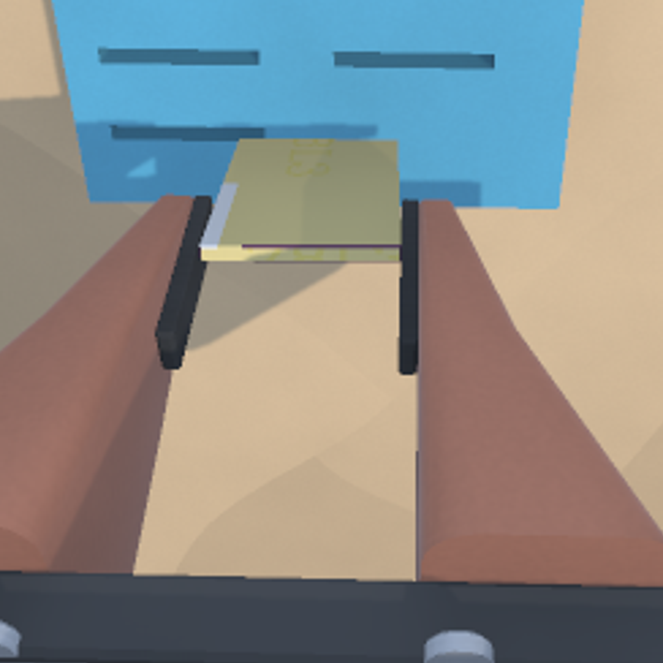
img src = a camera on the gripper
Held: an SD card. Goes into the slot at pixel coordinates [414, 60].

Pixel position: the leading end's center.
(318, 145)
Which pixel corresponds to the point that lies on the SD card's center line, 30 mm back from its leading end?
(301, 246)
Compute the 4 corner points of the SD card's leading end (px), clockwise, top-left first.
(239, 138), (397, 138), (397, 151), (240, 151)
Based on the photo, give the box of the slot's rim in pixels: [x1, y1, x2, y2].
[333, 51, 495, 69]
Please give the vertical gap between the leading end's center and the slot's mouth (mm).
6.7 mm
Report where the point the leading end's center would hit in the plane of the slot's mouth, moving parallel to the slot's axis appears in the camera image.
(322, 121)
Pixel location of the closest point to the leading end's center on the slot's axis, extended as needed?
(414, 82)
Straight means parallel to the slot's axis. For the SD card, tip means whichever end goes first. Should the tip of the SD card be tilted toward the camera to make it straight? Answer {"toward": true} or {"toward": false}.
{"toward": true}
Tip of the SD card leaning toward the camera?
No
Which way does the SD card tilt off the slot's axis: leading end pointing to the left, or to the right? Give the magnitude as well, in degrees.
Left, 0.4°
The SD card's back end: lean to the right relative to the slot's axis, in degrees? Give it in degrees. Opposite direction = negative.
0.4
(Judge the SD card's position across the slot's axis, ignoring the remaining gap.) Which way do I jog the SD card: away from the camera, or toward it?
toward
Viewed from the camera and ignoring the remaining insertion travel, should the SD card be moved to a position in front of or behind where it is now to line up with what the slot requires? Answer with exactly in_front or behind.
in_front
